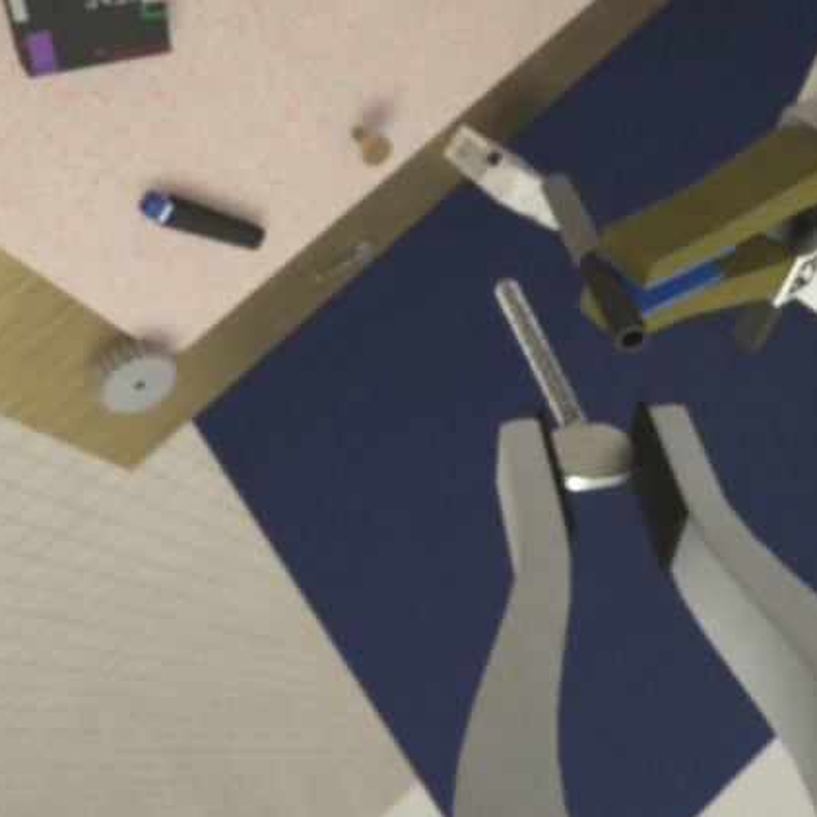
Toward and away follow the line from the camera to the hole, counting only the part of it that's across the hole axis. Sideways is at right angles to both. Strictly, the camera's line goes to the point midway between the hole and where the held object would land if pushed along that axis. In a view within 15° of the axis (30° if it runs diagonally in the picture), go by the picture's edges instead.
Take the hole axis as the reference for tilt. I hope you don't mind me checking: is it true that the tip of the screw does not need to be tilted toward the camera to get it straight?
Yes

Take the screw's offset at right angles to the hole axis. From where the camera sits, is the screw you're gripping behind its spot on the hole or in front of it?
In front

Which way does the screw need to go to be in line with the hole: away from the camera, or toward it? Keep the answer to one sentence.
It needs to go away from the camera.

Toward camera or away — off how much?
28.3 mm toward the camera.

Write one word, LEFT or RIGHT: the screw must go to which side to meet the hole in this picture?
RIGHT

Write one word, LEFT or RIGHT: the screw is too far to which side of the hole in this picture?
LEFT

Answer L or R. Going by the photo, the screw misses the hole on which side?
L

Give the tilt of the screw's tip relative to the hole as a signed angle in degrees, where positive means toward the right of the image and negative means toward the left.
-4°

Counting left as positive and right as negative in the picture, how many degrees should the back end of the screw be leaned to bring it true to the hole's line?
4°

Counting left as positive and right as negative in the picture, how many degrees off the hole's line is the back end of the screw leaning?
-4°
